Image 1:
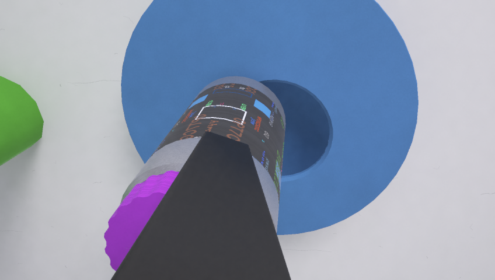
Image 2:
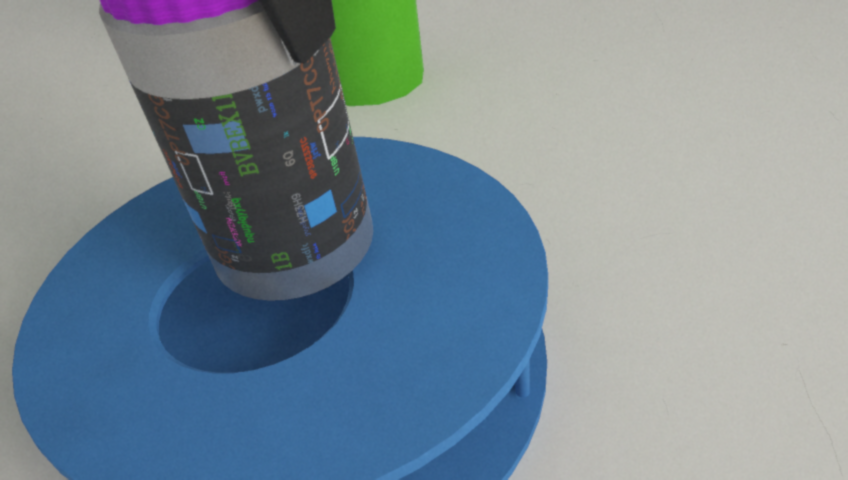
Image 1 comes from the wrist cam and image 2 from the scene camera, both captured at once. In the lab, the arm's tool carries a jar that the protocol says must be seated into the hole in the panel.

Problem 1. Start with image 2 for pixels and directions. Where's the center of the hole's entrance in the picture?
[252, 293]
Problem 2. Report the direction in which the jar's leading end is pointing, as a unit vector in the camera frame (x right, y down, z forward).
[0.12, 0.73, 0.68]
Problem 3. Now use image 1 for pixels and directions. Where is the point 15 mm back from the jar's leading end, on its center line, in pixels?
[234, 131]
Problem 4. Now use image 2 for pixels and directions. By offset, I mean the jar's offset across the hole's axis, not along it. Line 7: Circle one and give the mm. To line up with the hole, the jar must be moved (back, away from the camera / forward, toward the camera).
Forward, toward the camera, 15.5 mm
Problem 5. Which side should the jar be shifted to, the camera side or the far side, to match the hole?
The camera side, 15.5 mm.
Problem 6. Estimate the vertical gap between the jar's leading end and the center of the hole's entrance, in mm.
3.6
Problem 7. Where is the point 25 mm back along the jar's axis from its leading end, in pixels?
[277, 191]
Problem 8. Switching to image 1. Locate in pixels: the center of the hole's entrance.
[275, 134]
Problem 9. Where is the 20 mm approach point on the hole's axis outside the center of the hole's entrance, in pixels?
[271, 148]
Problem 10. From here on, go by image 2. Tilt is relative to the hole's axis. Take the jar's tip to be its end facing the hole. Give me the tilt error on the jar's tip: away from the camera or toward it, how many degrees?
Away from the camera, 3°
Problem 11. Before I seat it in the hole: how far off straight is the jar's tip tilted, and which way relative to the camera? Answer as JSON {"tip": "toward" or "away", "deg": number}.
{"tip": "away", "deg": 3}
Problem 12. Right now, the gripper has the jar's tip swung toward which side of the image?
Right
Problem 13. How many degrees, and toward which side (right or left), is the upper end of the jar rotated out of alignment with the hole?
3° to the left
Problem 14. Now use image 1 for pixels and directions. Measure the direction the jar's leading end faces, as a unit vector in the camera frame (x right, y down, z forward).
[0.12, -0.46, 0.88]
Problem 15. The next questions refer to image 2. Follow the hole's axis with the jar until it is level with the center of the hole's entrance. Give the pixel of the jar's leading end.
[296, 251]
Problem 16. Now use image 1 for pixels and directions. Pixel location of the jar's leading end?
[238, 121]
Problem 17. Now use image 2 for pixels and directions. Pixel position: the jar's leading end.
[294, 244]
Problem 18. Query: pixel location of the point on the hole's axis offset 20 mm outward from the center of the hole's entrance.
[237, 250]
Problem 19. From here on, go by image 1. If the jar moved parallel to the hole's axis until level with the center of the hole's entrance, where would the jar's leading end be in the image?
[239, 118]
